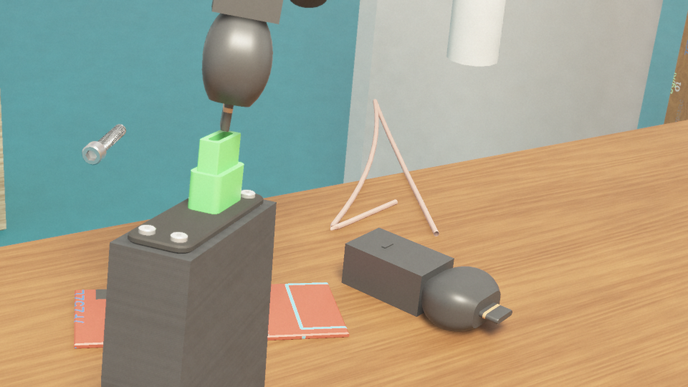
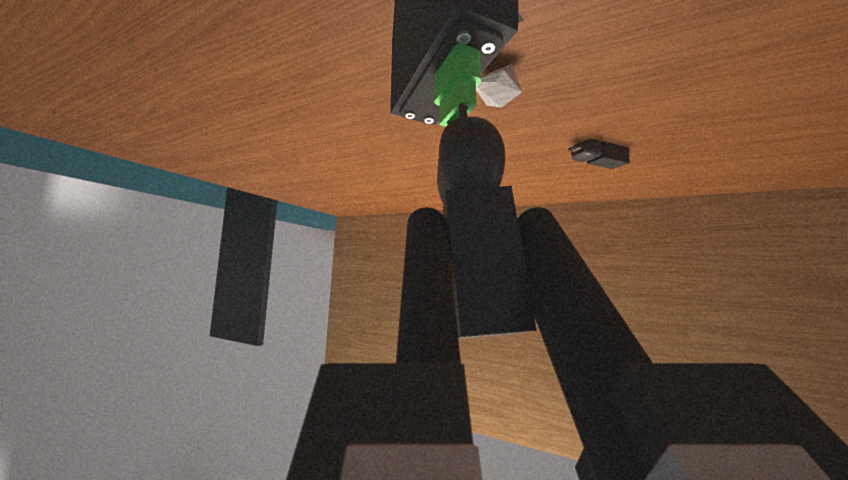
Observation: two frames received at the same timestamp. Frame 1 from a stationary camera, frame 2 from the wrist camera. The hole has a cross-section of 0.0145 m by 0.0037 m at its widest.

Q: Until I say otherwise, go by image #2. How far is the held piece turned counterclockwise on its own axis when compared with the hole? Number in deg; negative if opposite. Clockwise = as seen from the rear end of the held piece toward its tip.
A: +24

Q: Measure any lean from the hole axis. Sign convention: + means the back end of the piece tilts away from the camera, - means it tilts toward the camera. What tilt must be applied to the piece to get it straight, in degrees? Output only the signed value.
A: +4

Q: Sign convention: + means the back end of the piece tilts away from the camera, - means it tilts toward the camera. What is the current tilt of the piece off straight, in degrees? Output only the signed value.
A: -4

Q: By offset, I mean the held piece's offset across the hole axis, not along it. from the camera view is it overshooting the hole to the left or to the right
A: to the right

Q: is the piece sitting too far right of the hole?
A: yes

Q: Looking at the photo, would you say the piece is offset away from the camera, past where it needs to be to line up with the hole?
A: No

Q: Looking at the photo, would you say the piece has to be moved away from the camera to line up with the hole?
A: Yes

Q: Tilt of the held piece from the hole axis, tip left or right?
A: left

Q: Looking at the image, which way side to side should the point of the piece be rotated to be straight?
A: Right
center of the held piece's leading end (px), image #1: [224, 128]
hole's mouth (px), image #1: [220, 136]
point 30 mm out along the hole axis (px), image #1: [229, 46]
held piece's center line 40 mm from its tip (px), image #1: [245, 8]
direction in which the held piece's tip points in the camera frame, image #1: [-0.19, 0.96, 0.20]
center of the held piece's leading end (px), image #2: [460, 114]
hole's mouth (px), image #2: [457, 115]
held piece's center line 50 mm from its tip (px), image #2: [477, 236]
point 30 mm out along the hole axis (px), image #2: [459, 185]
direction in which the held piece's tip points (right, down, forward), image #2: [-0.08, -0.95, 0.30]
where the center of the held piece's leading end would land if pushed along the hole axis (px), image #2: [460, 110]
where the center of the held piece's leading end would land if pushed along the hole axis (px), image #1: [223, 133]

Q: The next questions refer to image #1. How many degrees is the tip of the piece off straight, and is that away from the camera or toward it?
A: 4°, toward the camera
